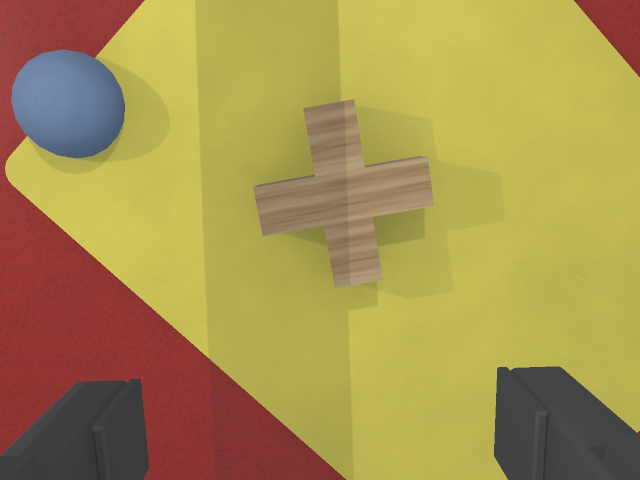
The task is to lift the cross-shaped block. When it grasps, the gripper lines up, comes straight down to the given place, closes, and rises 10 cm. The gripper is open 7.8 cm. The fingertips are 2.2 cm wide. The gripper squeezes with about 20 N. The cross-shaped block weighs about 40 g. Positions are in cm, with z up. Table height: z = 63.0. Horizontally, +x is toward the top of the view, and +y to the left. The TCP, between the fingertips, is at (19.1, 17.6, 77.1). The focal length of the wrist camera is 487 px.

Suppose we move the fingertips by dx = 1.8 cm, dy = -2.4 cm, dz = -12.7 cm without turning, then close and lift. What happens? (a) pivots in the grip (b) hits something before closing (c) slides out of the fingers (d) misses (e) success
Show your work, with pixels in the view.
Open fingertips: (284, 242) and (448, 237)
Their height above the table: 1.4 cm
Way in: a finger hits the cross-shaped block at (281, 230).
Answer: b
